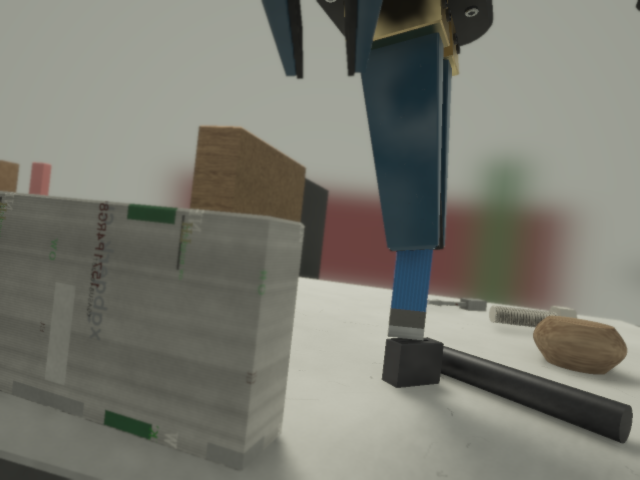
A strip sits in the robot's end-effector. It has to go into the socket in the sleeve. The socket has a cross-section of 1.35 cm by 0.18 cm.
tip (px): [405, 338]
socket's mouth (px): [415, 340]
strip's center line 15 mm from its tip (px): [409, 295]
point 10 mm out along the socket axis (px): [418, 312]
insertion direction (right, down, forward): [-0.11, 0.99, 0.00]
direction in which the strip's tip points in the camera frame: [-0.12, 0.99, -0.02]
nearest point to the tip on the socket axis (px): [415, 339]
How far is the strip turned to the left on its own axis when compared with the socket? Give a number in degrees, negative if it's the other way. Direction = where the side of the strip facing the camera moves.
26
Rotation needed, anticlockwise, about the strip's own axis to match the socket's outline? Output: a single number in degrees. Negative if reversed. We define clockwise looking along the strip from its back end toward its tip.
26
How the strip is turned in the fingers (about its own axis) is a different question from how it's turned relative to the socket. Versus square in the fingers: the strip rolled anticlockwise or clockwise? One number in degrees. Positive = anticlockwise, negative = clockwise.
30
